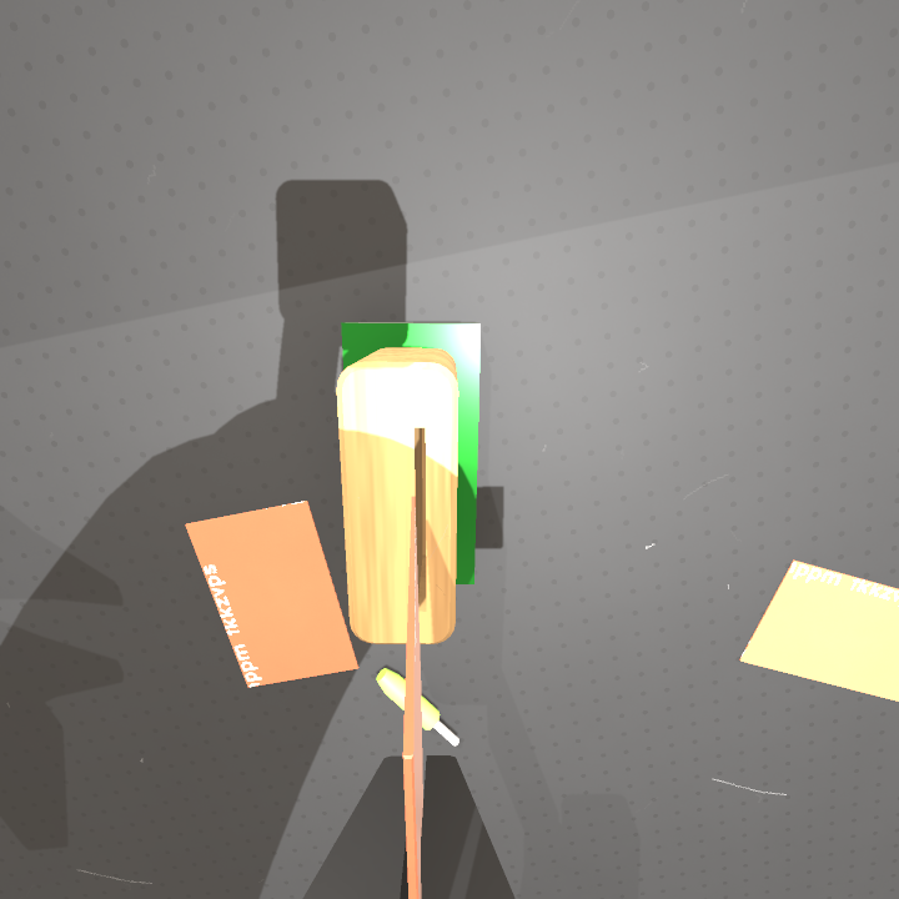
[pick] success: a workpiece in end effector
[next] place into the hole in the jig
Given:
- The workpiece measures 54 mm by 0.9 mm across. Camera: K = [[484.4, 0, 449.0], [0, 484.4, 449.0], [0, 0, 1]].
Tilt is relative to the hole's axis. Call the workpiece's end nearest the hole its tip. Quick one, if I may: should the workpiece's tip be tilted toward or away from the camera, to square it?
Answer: Toward
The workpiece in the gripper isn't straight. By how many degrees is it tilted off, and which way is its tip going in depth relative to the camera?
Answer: 7°, tip away from the camera
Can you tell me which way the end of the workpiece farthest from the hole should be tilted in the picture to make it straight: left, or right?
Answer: Left
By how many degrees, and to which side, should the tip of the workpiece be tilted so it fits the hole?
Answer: 3° to the right
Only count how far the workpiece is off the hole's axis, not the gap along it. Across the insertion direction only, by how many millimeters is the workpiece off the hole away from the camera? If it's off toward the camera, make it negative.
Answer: +15.0 mm
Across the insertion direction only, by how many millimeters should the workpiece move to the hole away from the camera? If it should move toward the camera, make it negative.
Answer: -15.0 mm
